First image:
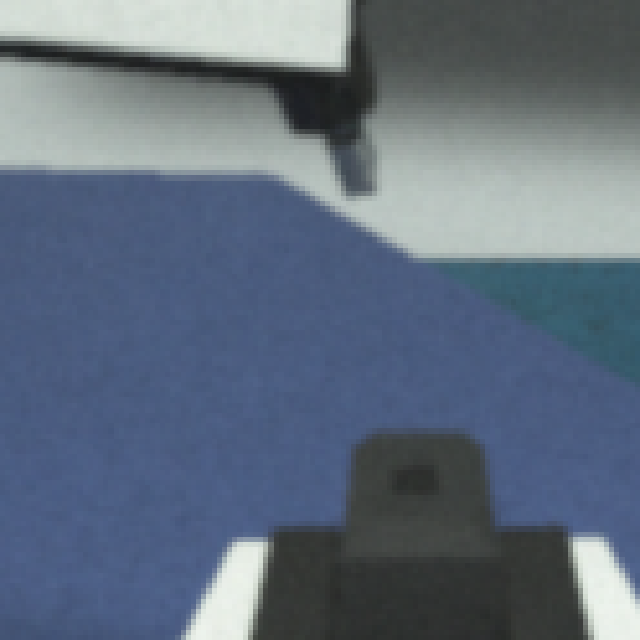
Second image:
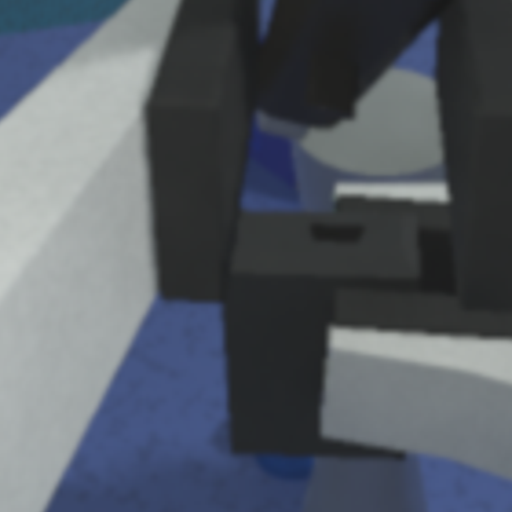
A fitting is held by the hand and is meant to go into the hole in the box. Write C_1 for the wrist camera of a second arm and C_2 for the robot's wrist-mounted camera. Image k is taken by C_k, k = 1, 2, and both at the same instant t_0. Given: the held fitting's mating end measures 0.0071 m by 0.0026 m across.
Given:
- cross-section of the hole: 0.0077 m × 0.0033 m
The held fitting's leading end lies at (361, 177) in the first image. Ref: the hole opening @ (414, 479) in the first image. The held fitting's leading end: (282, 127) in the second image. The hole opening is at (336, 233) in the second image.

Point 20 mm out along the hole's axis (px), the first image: (412, 216)
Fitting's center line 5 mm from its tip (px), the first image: (339, 118)
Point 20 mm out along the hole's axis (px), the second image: (338, 119)
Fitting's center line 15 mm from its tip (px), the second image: (319, 61)
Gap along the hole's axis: 0.0219 m
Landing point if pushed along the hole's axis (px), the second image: (284, 253)
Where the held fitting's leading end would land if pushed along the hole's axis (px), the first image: (367, 453)
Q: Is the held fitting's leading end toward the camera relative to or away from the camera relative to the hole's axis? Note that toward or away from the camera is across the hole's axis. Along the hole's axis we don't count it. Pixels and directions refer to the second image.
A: Toward
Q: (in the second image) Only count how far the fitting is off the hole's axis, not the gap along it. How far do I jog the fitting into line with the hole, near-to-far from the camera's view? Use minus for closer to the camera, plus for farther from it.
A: +3.6 mm
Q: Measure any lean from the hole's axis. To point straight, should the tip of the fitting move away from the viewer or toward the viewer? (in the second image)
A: toward
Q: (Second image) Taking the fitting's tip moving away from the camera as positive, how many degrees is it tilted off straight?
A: 18°
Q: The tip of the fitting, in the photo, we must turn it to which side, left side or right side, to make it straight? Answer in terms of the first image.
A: left
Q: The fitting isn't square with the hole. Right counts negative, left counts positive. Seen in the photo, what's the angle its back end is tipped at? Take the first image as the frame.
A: 17°
